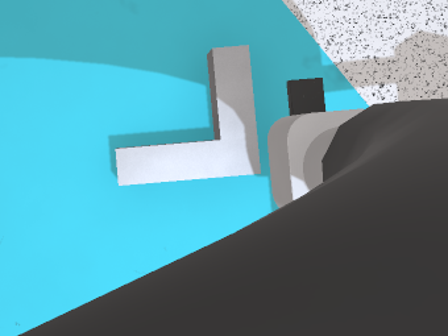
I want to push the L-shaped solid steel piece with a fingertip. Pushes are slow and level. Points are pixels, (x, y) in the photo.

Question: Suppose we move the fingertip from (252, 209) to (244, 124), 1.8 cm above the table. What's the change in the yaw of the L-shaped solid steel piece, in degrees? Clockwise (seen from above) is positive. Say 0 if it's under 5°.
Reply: -31
